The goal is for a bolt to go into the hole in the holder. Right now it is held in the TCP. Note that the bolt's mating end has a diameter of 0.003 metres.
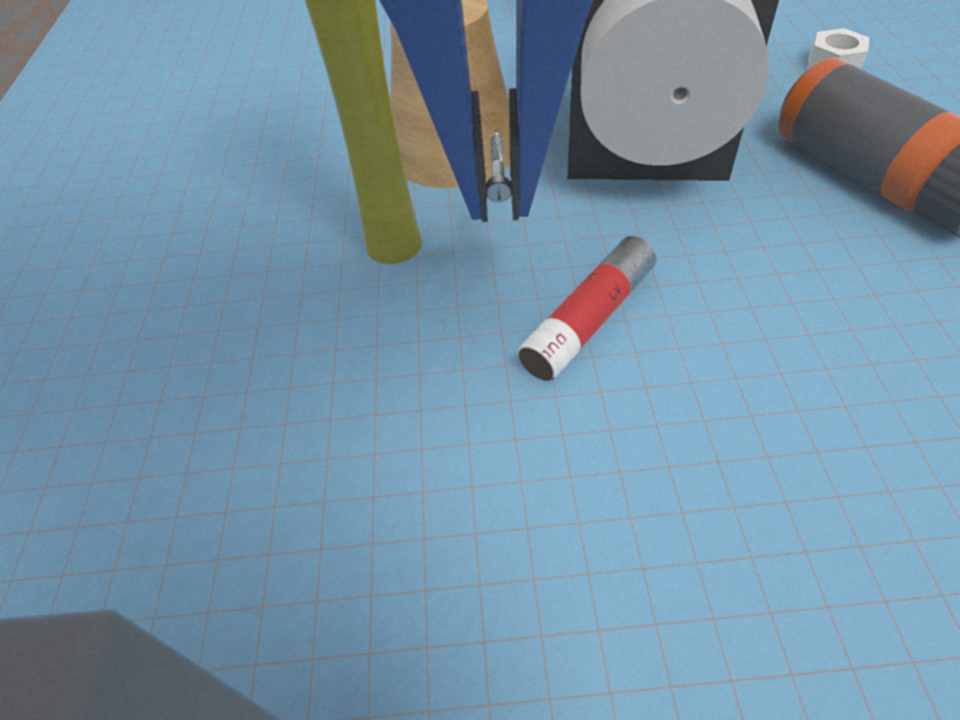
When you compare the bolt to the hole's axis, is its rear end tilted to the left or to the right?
right
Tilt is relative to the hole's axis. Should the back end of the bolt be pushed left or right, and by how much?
Left, 7°
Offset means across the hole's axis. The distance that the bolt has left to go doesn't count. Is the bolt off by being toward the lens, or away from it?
Away from the lens, 3 mm.
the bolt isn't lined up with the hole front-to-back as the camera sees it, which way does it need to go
forward, toward the camera
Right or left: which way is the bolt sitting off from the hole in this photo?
left
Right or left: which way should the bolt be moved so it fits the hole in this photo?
right
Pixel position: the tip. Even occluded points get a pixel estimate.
(496, 137)
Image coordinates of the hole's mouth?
(680, 95)
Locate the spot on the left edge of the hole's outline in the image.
(673, 95)
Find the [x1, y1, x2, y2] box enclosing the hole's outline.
[673, 88, 687, 101]
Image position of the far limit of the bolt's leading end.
(496, 143)
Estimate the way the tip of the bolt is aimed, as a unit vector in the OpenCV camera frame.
[-0.01, -0.78, 0.63]
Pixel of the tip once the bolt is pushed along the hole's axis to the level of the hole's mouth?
(499, 117)
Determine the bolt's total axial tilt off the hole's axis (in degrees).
7
